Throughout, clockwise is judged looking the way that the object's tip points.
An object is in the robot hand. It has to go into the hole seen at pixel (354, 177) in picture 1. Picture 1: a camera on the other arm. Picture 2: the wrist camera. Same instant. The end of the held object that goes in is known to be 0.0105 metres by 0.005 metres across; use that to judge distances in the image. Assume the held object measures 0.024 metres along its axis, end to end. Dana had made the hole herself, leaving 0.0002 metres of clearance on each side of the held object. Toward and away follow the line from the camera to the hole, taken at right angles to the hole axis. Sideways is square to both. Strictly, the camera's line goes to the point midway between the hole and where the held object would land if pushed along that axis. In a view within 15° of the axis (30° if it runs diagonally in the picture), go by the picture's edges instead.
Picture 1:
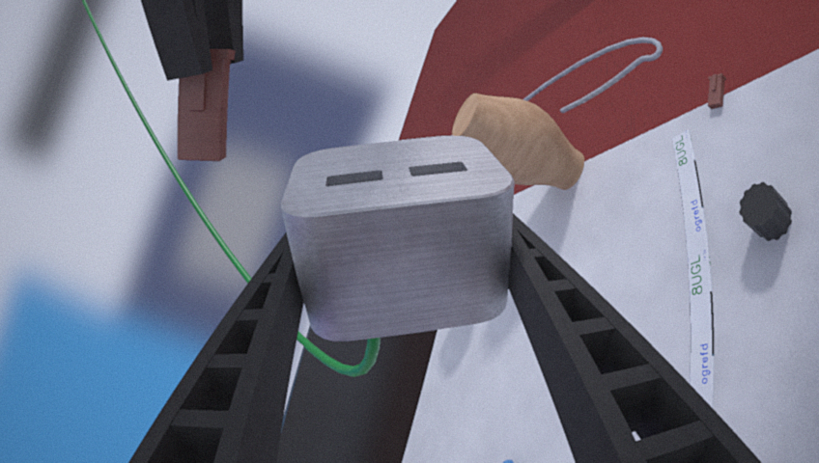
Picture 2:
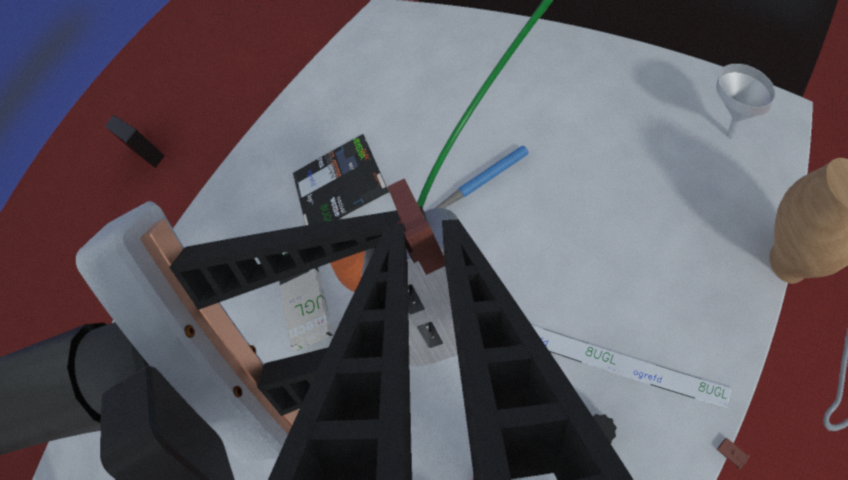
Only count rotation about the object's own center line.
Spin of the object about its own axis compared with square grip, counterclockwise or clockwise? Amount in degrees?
Counterclockwise, 17°
